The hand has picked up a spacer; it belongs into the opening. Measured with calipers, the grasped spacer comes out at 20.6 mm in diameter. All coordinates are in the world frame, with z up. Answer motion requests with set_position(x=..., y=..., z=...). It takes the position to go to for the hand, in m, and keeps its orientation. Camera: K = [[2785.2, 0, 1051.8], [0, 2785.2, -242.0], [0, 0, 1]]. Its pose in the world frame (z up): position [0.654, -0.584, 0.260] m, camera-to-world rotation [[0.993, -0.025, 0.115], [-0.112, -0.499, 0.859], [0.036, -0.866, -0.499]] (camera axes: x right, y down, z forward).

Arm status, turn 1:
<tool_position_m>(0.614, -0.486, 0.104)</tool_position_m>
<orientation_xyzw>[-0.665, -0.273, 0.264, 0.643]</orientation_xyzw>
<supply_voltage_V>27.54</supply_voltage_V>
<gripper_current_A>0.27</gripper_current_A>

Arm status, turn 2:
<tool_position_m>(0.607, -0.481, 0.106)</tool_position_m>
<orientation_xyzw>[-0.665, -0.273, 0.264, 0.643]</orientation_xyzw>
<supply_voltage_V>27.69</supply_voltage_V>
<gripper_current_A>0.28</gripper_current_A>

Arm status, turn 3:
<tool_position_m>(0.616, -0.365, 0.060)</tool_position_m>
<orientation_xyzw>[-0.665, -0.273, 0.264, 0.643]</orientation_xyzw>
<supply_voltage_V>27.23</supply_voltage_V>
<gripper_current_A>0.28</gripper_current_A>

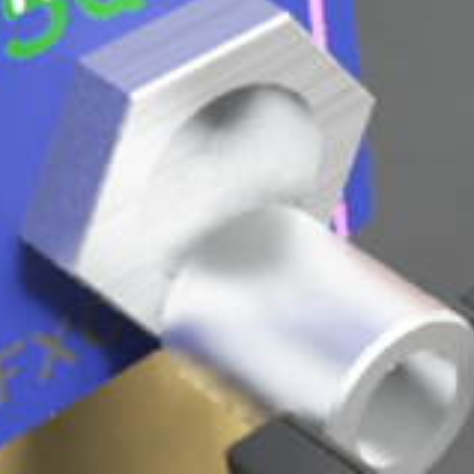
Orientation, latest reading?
[-0.665, -0.273, 0.264, 0.643]
